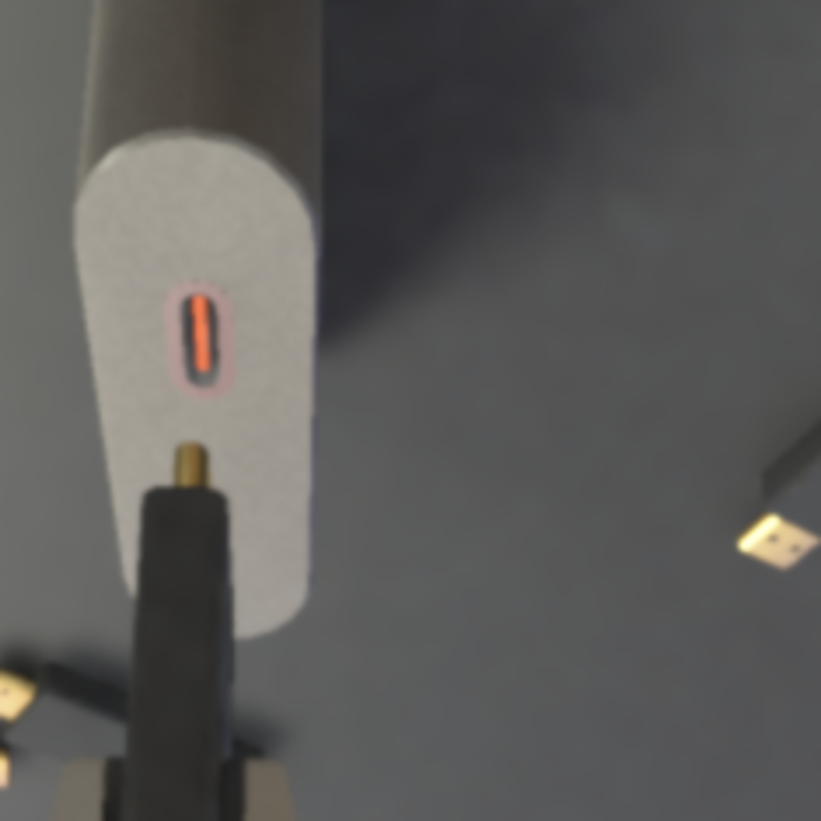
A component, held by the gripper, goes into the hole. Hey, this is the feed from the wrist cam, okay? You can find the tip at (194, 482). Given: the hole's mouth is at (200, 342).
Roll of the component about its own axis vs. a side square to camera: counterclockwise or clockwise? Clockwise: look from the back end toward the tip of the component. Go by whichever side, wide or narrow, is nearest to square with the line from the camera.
counterclockwise
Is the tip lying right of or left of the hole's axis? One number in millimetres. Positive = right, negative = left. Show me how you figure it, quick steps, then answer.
Tip at (194, 482), hole at (200, 342)
Gap along the axis ≈ 13.9 mm
Pushed straight in, it lands at (200, 342)
Its miss has a component of 0.0 px left
Scale that way ≈ 13.11 px/mm
Offset = 0.0 / 13.11 = 0.0 mm
Answer: 0.0
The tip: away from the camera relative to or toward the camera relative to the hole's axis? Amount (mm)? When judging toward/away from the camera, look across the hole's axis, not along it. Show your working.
Tip at (194, 482), hole at (200, 342)
Gap along the axis ≈ 13.9 mm
Pushed straight in, it lands at (200, 342)
Its miss has a component of 0.0 px toward the camera
Scale that way ≈ 10.79 px/mm
Offset = 0.0 / 10.79 = 0.0 mm
Answer: 0.0 mm
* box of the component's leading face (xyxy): [174, 439, 213, 522]
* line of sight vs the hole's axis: 42°
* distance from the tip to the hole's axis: 0.0 mm
